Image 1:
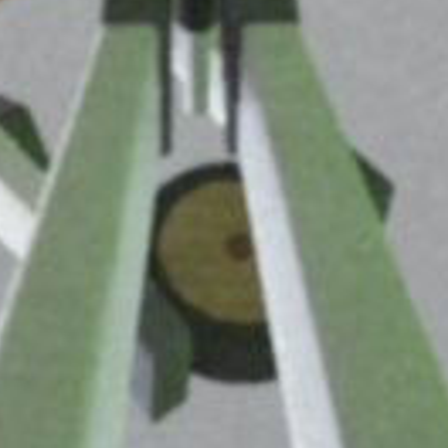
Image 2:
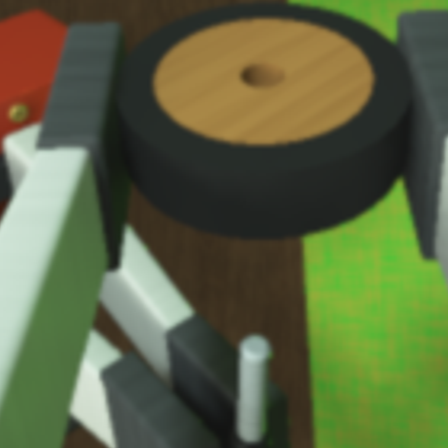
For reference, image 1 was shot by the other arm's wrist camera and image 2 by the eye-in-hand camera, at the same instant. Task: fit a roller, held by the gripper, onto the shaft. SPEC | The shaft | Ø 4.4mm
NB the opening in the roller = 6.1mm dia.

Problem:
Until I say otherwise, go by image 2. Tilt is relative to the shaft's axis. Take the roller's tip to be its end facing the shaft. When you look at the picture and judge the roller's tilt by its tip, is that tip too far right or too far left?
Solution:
The tip is too far right.
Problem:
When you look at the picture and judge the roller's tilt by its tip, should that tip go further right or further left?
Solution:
The tip should go further left.
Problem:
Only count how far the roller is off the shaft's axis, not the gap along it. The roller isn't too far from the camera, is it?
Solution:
Yes, it is.
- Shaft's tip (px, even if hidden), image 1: x=197, y=107
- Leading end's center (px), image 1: x=239, y=246
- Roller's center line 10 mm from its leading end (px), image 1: x=235, y=275
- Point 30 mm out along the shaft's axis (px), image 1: x=198, y=205
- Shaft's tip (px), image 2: x=255, y=345
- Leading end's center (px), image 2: x=264, y=143
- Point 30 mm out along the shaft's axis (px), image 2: x=263, y=197
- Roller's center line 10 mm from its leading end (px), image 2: x=263, y=86
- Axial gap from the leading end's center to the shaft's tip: 30.2 mm
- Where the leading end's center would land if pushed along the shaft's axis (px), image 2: x=257, y=288
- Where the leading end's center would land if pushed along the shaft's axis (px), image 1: x=243, y=148
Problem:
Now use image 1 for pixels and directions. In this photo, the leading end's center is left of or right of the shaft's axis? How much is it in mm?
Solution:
7.7 mm right
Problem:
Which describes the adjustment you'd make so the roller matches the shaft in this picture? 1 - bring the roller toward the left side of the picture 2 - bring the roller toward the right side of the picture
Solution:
1
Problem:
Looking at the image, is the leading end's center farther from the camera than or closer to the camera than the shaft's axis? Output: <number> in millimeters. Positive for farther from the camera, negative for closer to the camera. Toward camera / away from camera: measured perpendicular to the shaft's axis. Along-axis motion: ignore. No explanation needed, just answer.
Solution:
-8.2
